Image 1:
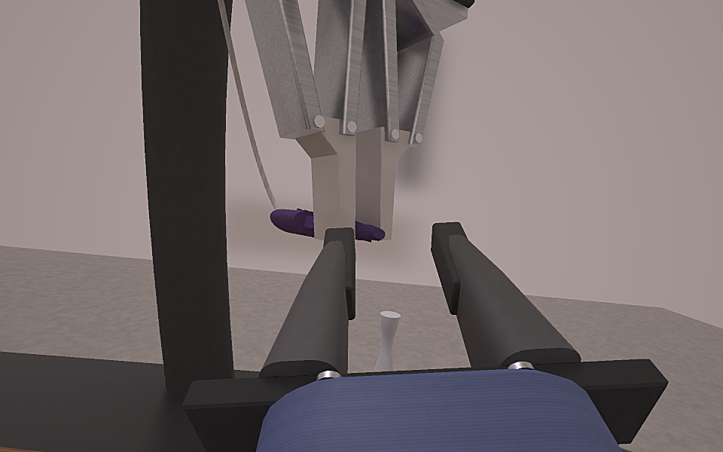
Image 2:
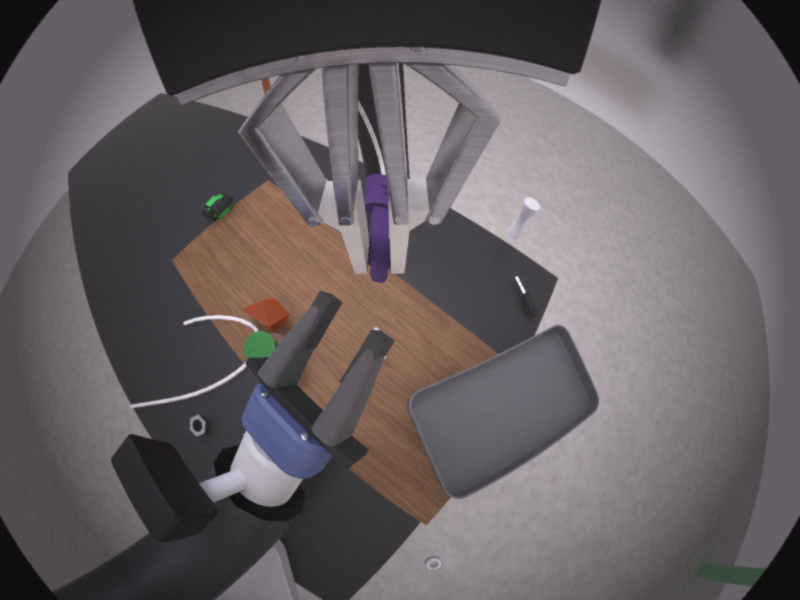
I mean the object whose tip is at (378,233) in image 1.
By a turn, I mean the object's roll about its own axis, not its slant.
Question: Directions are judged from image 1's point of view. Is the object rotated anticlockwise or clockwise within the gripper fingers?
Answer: Clockwise
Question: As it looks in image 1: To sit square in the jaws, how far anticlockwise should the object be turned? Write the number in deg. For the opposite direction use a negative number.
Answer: +20.1
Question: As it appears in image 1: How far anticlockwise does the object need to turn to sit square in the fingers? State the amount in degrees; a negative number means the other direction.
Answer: +20.1
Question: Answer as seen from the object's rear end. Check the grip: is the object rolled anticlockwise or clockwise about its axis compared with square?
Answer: Anticlockwise
